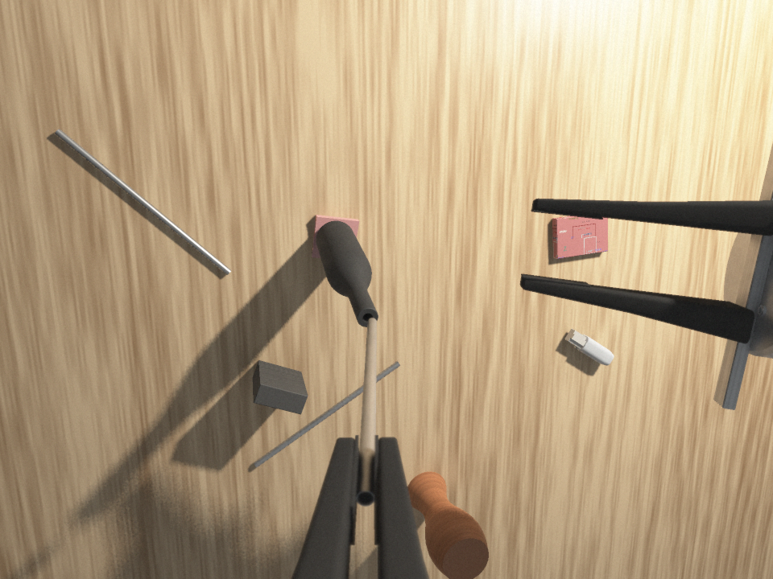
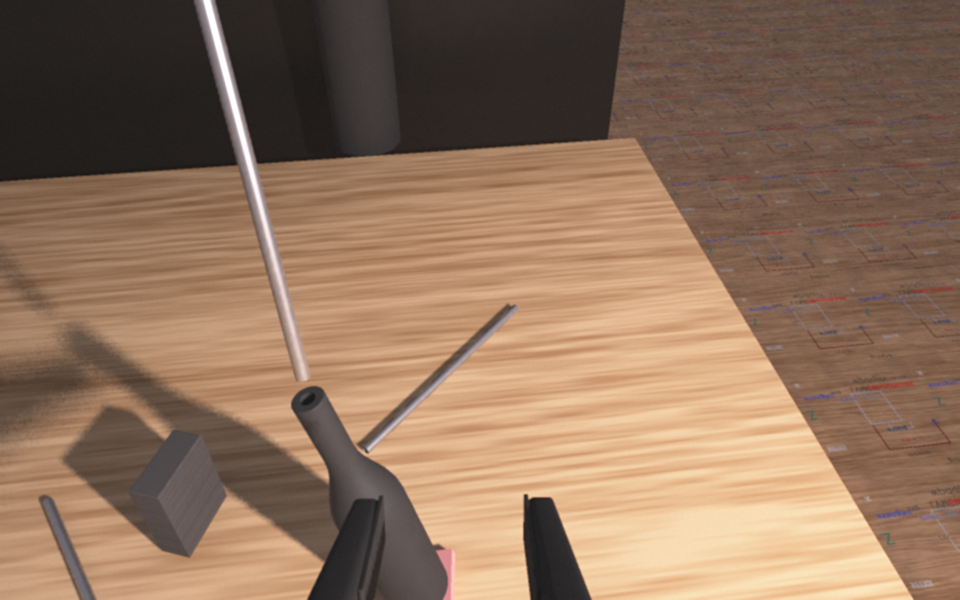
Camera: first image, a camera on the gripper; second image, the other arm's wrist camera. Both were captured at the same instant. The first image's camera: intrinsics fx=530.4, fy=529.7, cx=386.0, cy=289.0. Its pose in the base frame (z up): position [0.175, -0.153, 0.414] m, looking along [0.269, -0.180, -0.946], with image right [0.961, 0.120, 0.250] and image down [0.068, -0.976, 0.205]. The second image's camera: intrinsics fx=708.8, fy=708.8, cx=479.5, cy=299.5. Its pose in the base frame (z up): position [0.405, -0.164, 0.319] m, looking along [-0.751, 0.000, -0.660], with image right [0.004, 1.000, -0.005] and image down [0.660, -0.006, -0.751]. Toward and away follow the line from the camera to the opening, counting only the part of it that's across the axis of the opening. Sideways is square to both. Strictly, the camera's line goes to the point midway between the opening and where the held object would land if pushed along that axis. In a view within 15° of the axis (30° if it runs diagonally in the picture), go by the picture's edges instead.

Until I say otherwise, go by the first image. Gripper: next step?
Tilt the gripped straw's tail end 8° right and 12° away from the camera, pivoting on its tip. Shift the gripped straw 1.3 mm left and 2.3 mm away from the camera. Then push it straight in.
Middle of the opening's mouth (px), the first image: (367, 317)
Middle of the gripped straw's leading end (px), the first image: (372, 322)
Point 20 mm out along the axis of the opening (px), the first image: (374, 335)
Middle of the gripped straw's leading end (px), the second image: (303, 377)
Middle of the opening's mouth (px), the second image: (307, 398)
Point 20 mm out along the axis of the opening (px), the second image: (284, 359)
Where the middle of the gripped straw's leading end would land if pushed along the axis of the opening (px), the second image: (314, 397)
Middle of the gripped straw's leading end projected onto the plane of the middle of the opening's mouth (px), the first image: (368, 313)
